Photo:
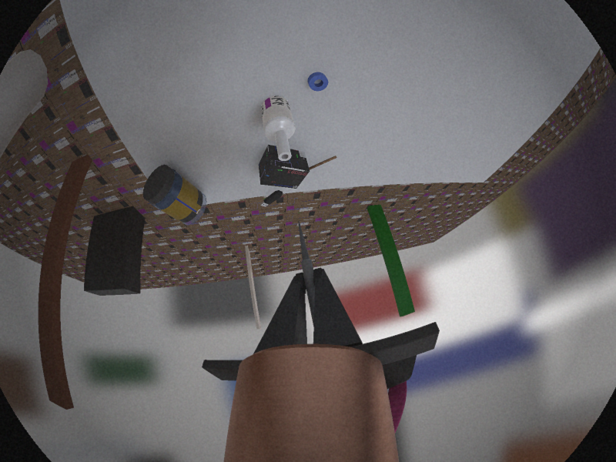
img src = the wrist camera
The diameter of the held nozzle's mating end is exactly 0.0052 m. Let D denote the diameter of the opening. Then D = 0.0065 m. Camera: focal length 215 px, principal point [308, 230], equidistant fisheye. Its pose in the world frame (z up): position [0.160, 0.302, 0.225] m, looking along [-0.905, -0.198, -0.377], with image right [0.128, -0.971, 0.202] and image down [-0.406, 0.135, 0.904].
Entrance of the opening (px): [284, 156]
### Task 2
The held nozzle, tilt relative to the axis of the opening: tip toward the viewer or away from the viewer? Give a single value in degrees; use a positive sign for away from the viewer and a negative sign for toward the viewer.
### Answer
-4
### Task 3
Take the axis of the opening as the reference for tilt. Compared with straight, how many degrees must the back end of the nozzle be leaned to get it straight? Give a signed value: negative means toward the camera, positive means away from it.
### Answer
-4°
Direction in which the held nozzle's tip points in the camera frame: [-0.19, -0.93, 0.31]
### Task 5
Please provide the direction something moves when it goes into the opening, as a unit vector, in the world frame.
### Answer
[0.00, 0.00, -1.00]
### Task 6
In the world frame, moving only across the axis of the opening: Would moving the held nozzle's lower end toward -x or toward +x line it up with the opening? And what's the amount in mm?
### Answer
3.8 mm +x
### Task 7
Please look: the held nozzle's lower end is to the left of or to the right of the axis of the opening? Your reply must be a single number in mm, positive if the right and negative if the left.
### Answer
0.5
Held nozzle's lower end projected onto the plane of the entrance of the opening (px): [286, 159]
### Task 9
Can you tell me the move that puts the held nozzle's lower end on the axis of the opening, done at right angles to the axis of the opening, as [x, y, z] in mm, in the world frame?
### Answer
[3.8, 1.2, 0.0]
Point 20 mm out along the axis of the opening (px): [288, 173]
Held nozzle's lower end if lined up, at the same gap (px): [297, 219]
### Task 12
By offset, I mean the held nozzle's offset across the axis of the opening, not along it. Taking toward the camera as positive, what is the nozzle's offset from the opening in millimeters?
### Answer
-4.0 mm
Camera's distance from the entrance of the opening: 19.5 cm
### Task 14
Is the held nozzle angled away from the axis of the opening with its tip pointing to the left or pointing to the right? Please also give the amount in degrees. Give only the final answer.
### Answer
1° right
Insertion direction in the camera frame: [-0.20, -0.90, 0.38]
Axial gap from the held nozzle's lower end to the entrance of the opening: 63.4 mm
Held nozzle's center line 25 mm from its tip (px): [304, 253]
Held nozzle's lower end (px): [298, 221]
